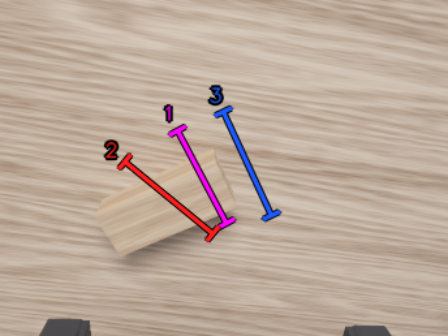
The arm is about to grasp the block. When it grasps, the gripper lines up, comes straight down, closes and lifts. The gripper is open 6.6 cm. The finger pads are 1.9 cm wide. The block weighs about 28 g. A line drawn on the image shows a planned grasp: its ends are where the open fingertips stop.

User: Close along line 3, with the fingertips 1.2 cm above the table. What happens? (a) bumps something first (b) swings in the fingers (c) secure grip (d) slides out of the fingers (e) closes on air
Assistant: e
